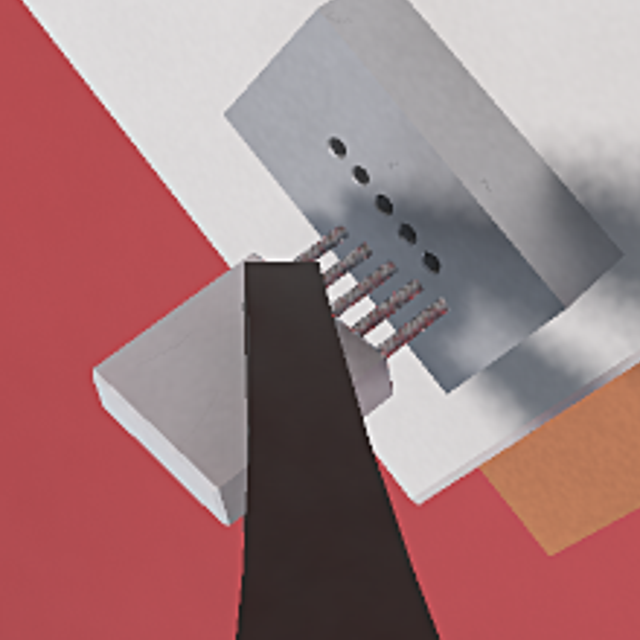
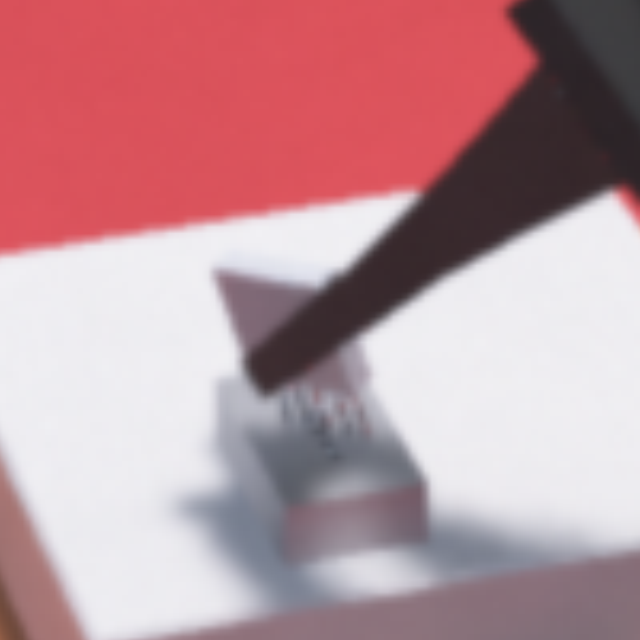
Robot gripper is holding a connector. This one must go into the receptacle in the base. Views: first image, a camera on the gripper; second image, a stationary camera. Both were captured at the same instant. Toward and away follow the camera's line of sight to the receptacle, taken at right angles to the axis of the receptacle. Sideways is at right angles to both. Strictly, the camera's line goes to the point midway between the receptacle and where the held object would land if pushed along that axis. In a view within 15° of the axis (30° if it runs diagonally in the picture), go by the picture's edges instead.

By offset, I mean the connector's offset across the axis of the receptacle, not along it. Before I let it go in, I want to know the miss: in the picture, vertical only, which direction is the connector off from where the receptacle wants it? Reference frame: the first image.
Down

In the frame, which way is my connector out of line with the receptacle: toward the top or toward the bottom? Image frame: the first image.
bottom

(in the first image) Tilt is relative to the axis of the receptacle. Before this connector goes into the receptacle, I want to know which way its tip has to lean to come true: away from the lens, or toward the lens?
Away from the lens

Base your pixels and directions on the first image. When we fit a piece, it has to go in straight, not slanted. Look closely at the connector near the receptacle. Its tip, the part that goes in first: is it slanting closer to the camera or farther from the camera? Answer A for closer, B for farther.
A

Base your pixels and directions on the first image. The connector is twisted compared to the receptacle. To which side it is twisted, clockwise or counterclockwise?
Counterclockwise

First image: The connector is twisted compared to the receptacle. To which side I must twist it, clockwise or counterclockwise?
Clockwise

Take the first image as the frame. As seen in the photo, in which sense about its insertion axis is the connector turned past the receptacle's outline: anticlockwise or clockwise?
anticlockwise
